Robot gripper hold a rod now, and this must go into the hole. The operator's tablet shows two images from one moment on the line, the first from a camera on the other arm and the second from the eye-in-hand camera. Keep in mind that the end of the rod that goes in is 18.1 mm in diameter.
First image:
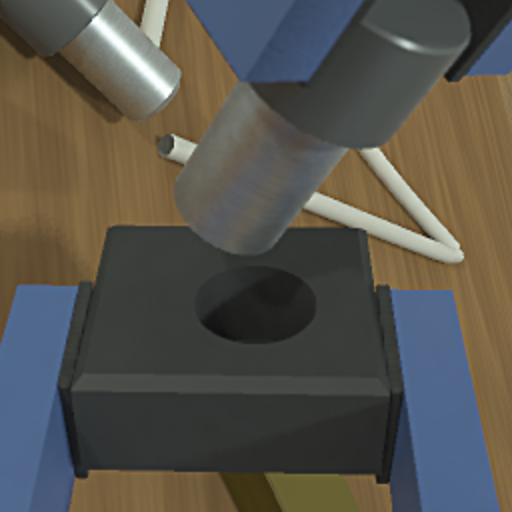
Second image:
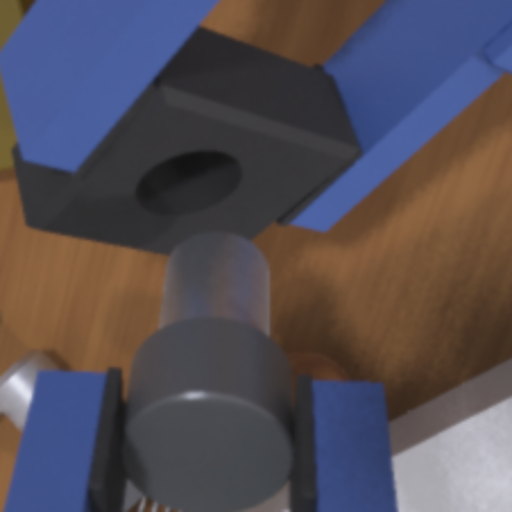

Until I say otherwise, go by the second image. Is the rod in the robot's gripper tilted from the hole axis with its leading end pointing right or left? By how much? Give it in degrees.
12° right
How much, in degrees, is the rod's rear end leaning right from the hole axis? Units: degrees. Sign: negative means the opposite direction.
-12
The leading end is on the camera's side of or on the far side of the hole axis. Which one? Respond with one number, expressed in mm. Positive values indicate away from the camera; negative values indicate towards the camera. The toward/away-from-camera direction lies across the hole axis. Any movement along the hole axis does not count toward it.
+6.4
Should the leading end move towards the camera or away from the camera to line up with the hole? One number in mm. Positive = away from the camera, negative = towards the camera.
-6.4
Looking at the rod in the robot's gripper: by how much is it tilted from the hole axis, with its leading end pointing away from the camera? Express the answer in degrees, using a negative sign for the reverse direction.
+27
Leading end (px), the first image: x=221, y=216
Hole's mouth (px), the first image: x=255, y=303
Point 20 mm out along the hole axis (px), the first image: x=256, y=198
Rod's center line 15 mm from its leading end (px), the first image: x=267, y=150
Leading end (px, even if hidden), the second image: x=217, y=267
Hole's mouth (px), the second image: x=189, y=184
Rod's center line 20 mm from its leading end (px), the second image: x=213, y=341
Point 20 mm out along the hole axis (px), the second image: x=216, y=281
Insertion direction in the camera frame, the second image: [-0.23, -0.86, 0.45]
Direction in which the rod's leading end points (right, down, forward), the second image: [0.06, -0.62, 0.78]
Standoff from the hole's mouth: 14.1 mm
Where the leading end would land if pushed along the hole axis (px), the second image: x=199, y=201
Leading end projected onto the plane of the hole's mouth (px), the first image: x=223, y=288
